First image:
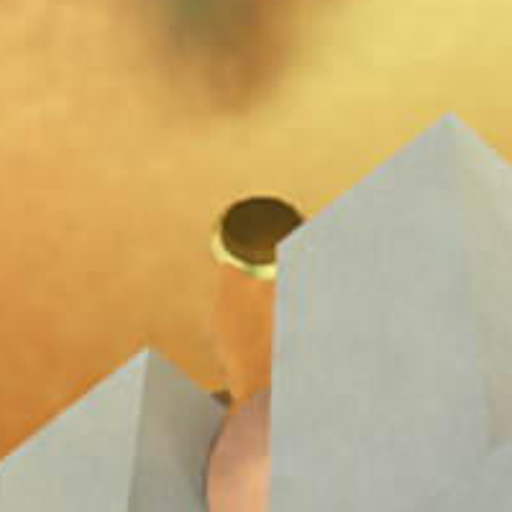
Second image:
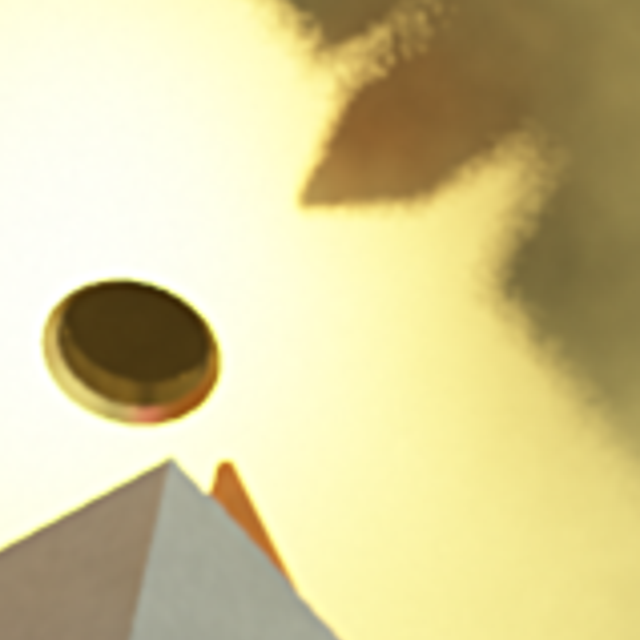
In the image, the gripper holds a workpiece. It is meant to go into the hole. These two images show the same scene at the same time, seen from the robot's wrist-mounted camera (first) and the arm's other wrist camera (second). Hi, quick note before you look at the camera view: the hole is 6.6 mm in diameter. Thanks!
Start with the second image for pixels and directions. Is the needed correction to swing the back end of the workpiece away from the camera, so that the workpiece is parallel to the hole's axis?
No

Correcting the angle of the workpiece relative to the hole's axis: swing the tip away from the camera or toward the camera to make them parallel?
Away

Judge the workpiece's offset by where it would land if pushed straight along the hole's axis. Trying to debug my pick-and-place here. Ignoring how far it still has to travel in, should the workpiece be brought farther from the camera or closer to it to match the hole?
Farther

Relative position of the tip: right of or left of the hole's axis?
Right

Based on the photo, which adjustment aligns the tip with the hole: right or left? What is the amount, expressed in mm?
4.7 mm left

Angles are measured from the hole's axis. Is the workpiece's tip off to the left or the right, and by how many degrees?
The left, 15°
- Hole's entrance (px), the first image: [261, 237]
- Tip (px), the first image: [225, 267]
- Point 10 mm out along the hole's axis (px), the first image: [256, 329]
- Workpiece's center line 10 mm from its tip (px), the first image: [255, 334]
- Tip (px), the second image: [225, 464]
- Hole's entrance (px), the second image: [131, 354]
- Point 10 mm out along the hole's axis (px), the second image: [93, 500]
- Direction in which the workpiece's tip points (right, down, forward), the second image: [-0.14, -0.86, 0.49]
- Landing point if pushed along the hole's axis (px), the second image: [252, 330]
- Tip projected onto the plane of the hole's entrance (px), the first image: [232, 184]

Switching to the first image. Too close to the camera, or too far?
Too close.

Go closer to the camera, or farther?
Farther.
